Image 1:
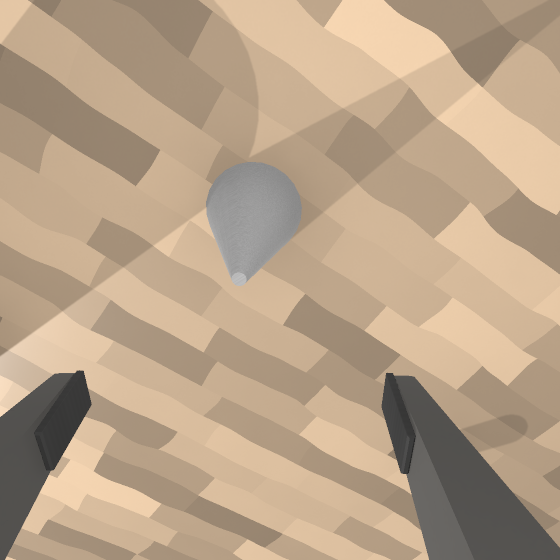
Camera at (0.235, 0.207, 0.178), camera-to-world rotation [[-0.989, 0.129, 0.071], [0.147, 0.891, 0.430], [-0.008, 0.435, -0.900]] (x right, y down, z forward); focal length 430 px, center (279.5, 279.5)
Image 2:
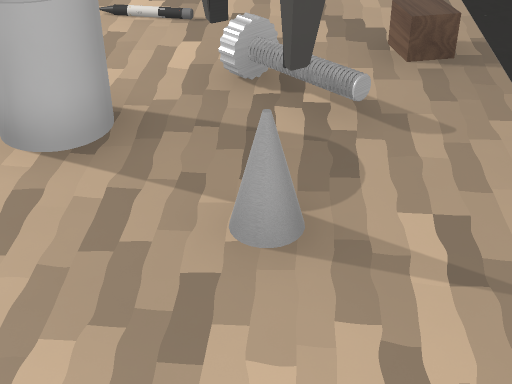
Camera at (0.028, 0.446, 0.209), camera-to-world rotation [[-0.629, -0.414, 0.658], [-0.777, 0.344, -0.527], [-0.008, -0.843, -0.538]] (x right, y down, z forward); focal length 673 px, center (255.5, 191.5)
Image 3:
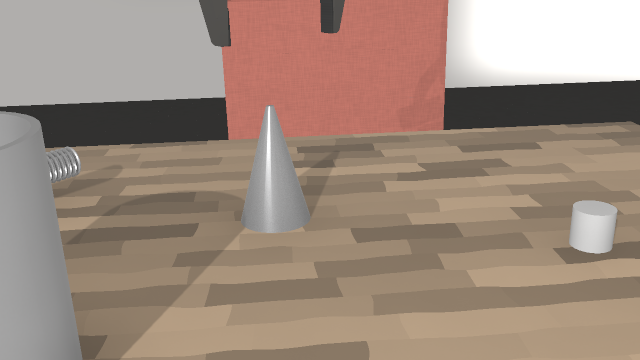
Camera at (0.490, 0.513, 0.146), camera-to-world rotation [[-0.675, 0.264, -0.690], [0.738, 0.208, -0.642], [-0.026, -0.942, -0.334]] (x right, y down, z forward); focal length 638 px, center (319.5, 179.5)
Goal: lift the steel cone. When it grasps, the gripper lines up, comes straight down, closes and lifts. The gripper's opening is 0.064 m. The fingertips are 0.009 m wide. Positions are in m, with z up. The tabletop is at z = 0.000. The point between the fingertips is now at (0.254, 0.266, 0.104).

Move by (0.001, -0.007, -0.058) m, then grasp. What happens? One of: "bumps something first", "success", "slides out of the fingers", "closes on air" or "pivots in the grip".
success
